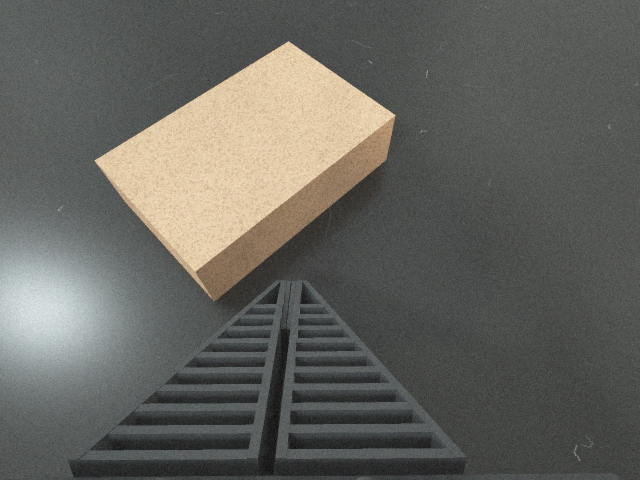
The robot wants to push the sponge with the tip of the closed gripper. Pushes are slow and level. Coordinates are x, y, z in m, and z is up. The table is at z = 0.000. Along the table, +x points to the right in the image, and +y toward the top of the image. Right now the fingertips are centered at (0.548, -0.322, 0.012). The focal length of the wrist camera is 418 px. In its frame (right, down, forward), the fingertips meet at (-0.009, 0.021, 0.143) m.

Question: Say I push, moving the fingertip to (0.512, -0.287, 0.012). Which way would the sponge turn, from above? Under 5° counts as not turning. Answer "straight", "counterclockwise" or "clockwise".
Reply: clockwise

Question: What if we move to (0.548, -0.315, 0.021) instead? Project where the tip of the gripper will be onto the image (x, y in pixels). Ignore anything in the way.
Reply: (291, 269)

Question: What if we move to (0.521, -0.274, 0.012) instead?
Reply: (227, 185)
